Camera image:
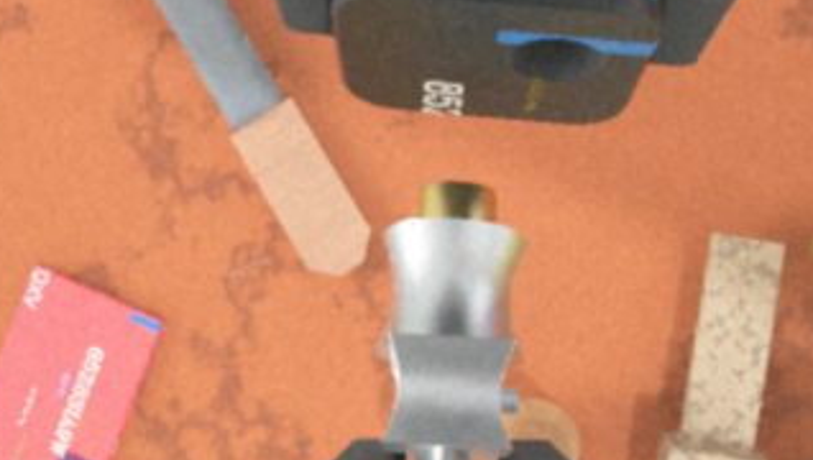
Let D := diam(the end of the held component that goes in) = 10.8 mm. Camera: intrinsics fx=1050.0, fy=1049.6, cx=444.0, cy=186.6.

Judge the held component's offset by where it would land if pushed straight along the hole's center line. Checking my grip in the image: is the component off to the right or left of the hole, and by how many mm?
Left, 10.8 mm

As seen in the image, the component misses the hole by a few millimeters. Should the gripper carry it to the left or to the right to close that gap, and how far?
To the right, 10.8 mm

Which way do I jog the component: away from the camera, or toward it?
toward

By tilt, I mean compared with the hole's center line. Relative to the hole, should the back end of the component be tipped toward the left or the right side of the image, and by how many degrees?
Toward the left side, 1.6 degrees

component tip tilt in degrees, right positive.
-1.6
